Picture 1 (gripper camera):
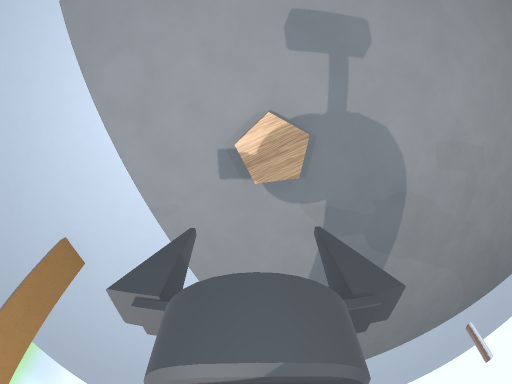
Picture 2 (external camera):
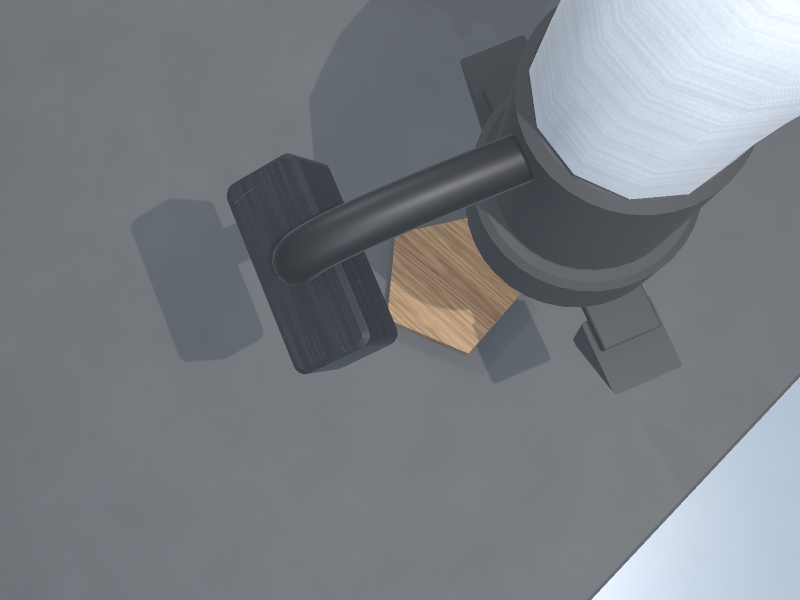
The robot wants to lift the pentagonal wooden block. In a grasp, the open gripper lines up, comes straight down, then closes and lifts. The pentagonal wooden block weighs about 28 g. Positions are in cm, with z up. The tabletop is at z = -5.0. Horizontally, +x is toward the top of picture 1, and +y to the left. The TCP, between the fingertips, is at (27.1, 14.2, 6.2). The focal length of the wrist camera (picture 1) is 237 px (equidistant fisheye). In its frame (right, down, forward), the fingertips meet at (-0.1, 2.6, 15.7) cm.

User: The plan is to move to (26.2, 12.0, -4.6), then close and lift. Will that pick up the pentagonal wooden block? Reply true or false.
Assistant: false
